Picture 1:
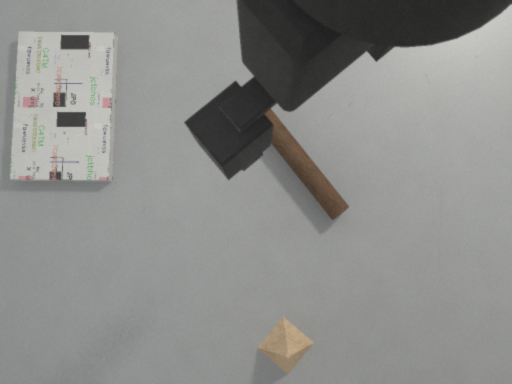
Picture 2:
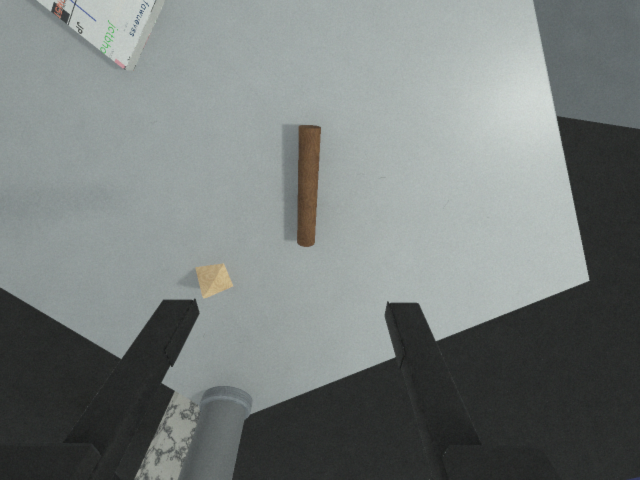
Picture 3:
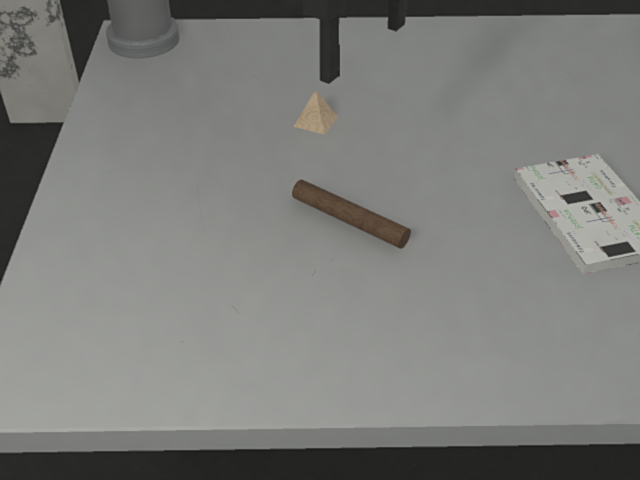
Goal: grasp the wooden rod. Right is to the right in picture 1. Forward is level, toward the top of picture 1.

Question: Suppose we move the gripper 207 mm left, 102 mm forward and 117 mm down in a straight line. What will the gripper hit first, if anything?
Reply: Nothing
